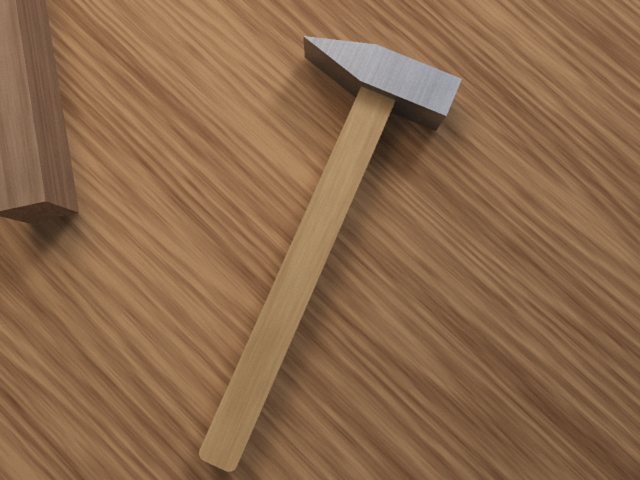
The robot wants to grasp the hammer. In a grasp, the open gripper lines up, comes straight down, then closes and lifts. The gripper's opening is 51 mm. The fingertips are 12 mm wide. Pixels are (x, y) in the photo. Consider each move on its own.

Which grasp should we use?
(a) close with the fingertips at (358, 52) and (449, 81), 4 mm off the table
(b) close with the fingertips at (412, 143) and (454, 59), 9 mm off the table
(b)

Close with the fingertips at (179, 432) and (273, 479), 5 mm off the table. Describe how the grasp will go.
It swings in the fingers, since they grip too far from its center of mass.

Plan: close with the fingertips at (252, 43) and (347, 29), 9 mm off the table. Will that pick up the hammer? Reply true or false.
false
